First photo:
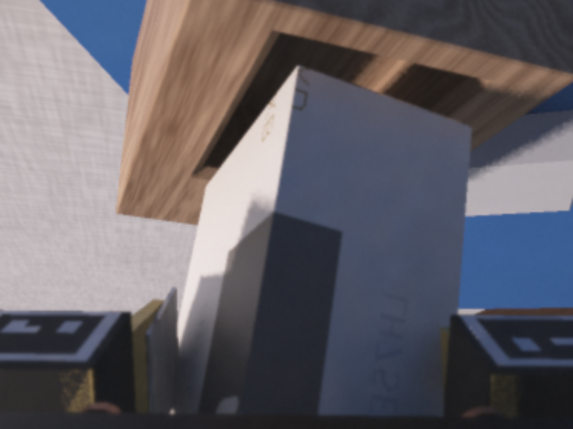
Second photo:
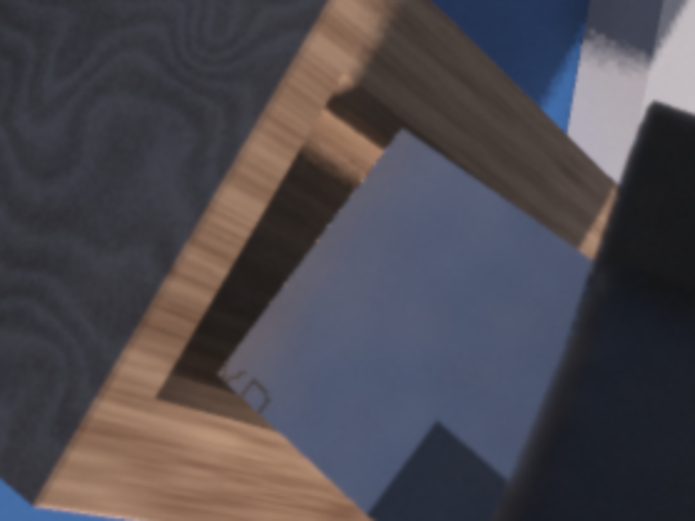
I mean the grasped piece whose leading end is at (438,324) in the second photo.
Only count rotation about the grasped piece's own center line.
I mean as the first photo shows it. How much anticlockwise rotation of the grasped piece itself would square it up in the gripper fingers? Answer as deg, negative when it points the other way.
+21

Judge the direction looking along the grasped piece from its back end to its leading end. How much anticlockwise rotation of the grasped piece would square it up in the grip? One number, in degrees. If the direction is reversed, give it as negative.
+21

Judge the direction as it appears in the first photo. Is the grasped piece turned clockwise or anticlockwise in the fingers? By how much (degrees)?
Clockwise, 21°
